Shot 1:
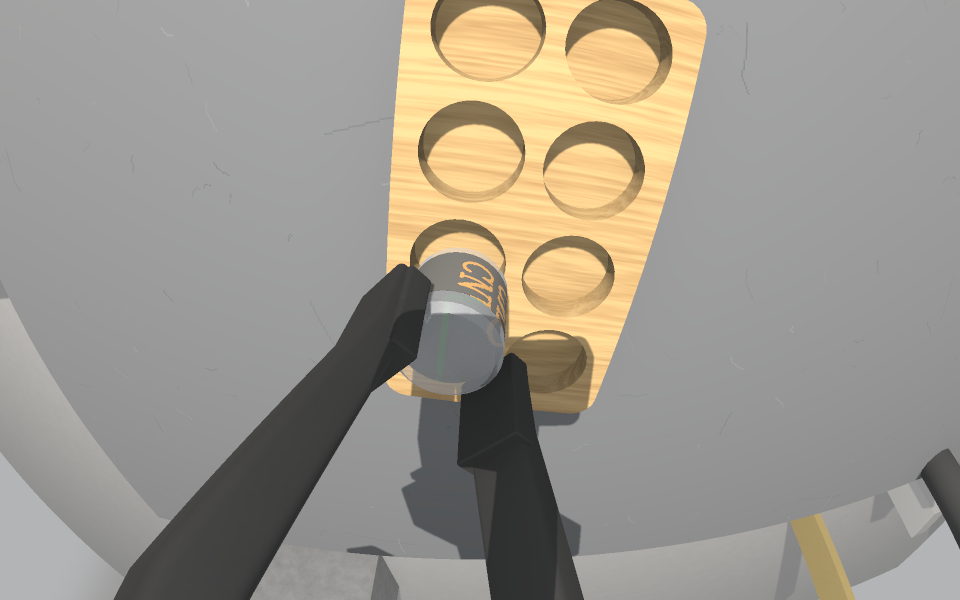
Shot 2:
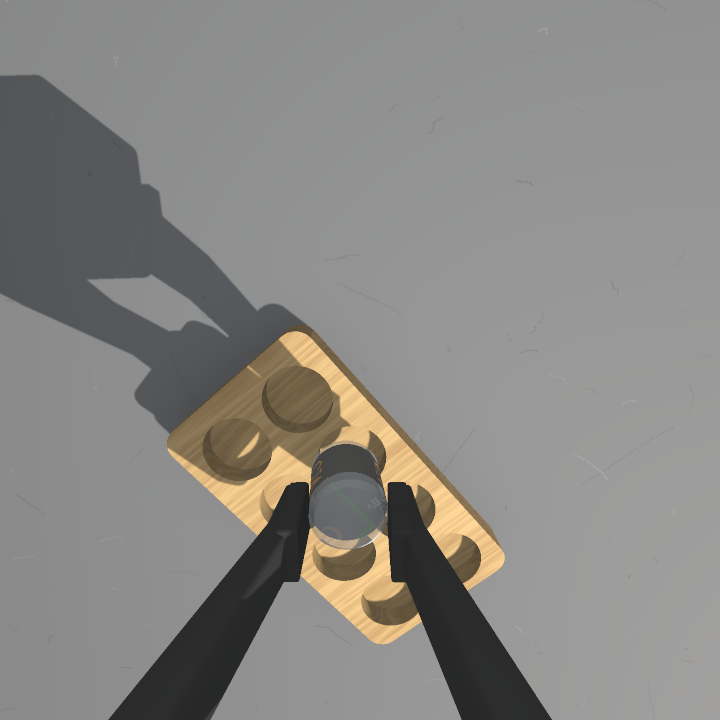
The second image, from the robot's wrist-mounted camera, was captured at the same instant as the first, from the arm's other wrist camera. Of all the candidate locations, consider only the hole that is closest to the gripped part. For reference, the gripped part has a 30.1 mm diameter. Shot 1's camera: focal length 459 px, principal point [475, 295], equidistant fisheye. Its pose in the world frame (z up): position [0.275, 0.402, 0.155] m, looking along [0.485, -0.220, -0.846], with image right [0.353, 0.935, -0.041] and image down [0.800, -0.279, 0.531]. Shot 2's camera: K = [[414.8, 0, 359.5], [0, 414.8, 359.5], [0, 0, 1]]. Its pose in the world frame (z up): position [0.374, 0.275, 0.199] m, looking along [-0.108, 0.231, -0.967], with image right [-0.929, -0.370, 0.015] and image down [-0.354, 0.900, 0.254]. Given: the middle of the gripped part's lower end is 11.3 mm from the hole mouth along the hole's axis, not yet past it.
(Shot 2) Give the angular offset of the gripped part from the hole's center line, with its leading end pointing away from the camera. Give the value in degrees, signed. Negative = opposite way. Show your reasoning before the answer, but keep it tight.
If it were straight, the gripped part would be seen about 29° from end-on
It's seen about 29° from end-on
Its rear end leans 29 - 29 = 0°
Answer: 0

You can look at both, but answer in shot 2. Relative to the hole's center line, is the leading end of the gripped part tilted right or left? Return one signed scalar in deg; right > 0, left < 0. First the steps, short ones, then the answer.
Leading end at [344, 468]
30 mm back along its center line: [348, 508]
If it were straight, that would be at [343, 508]
The difference has a component of 5.1 px right
At about 2.6 px/mm, that's 5.1 / 2.6 = 2.0 mm
Its rear end leans asin(2.0 / 30) = 4° that way, so its leading end points left
Answer: -4

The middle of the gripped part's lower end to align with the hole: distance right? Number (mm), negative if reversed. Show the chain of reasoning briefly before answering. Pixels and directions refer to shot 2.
Leading end at [344, 468], hole at [352, 457]
Gap along the axis ≈ 11.3 mm
Pushed straight in, it lands at [345, 457]
Its miss has a component of 6.8 px left
Scale that way ≈ 2.08 px/mm
Offset = 6.8 / 2.08 = 3.3 mm
Answer: 3.3
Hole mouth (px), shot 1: [457, 263]
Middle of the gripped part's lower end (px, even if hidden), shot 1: [460, 288]
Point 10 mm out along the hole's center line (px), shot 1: [455, 278]
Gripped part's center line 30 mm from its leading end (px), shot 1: [447, 341]
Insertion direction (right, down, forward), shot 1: [0.04, -0.53, 0.85]
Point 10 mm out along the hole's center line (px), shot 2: [352, 468]
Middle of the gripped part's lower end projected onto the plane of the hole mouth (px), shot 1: [463, 271]

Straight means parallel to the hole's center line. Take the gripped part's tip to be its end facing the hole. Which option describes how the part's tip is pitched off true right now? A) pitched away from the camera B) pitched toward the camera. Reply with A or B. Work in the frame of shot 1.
A
